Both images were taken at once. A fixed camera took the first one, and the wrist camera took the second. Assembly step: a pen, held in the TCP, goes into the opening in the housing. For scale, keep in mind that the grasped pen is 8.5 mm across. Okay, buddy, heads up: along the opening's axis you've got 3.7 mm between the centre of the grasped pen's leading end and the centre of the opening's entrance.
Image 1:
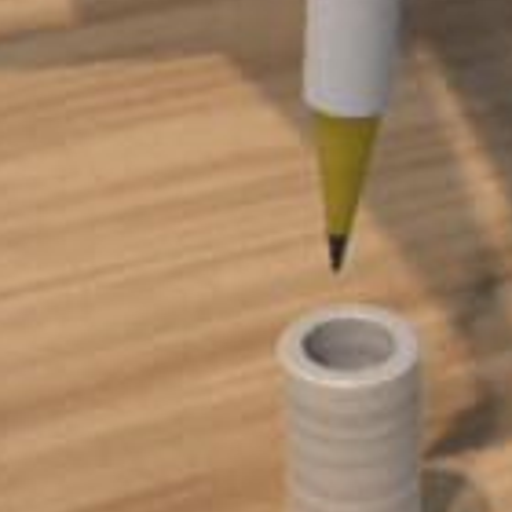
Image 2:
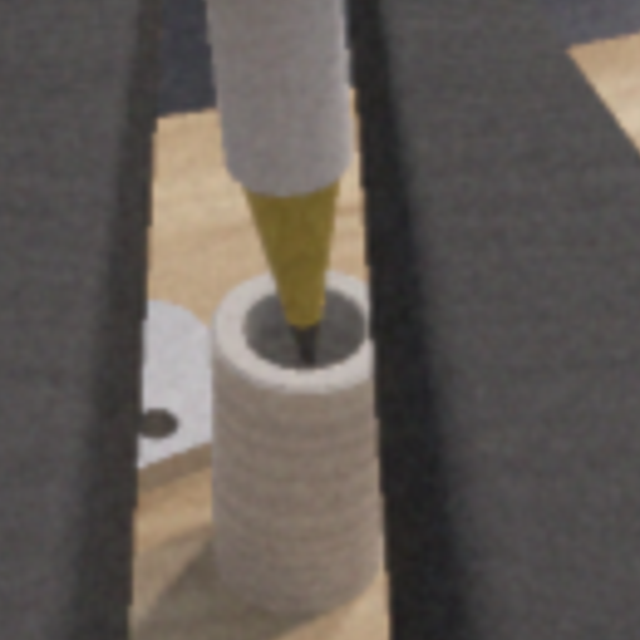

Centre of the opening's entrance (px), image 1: [349, 341]
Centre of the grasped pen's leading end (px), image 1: [335, 269]
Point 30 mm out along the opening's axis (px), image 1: [342, 74]
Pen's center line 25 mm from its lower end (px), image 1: [350, 48]
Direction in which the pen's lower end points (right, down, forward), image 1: [-0.14, 0.79, 0.60]
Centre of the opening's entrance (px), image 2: [304, 325]
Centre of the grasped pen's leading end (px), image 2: [308, 362]
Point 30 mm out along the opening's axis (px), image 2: [311, 14]
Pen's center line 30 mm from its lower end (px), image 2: [277, 35]
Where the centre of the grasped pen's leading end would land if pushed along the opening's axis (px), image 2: [307, 395]
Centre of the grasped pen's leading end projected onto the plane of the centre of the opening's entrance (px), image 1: [336, 299]
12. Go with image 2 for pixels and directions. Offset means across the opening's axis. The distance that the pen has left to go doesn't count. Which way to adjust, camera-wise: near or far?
Far.
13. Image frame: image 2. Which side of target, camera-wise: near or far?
Near.
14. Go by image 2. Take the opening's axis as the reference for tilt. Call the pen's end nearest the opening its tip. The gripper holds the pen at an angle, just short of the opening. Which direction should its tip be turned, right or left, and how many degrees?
Left, 5 degrees
